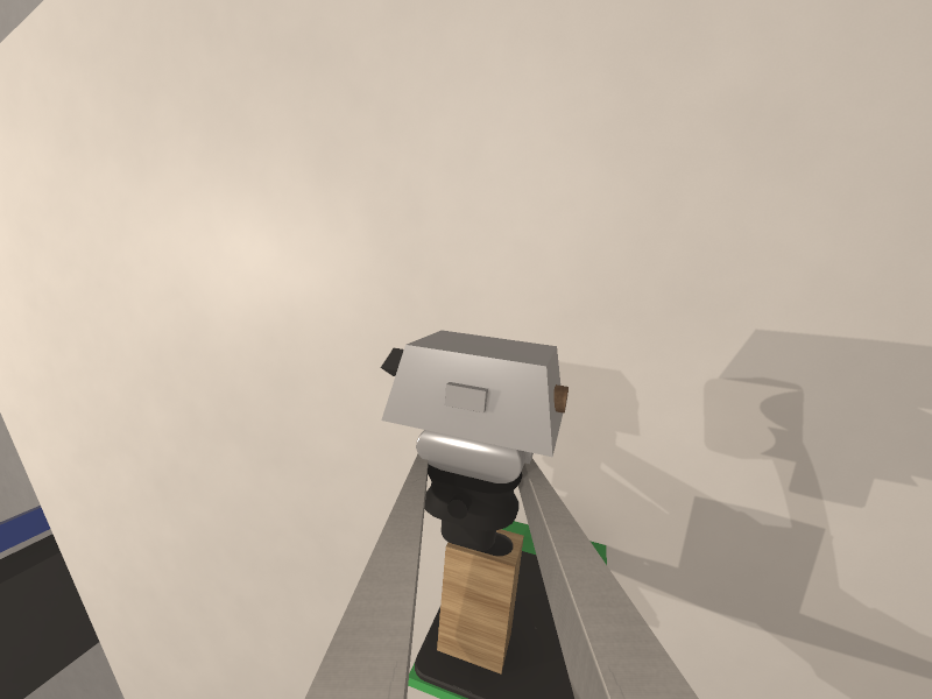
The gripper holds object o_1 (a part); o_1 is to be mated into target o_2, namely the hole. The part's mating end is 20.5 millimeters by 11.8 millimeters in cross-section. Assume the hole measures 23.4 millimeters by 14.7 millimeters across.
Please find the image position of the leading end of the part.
[467, 537]
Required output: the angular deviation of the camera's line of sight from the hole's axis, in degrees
53 degrees
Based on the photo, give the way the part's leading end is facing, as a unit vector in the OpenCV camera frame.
[-0.08, 0.97, 0.22]
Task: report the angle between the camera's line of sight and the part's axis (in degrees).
53 degrees
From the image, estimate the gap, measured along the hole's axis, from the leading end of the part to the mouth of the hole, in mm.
15.0 mm
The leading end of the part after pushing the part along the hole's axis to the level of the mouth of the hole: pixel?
[464, 571]
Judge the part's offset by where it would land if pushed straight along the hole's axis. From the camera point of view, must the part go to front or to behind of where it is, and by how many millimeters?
To behind, 19.1 mm
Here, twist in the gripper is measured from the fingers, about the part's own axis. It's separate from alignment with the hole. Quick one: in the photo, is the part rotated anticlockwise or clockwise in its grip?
It's rotated clockwise in its grip.
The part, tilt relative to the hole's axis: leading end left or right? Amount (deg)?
0 degrees
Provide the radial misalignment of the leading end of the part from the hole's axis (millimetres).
20.5 mm
